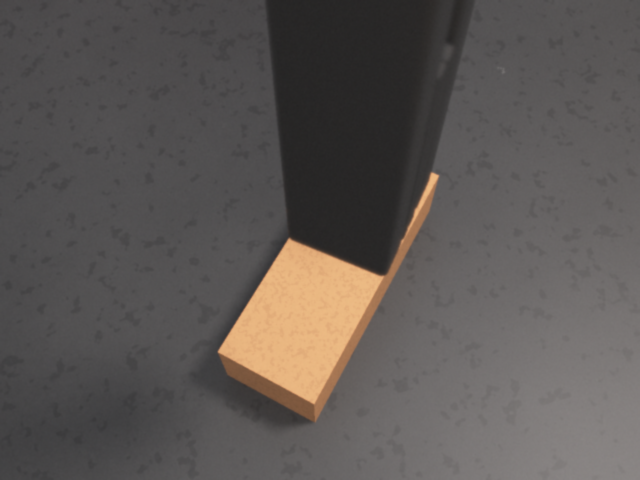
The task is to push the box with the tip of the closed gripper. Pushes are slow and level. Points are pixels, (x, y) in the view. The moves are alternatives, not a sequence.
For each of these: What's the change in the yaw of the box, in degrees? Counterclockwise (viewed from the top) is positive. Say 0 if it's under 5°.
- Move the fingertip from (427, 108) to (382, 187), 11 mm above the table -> 0
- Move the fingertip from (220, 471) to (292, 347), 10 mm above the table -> 0
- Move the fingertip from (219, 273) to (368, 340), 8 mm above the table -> 47
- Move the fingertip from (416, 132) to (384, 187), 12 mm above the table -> 0
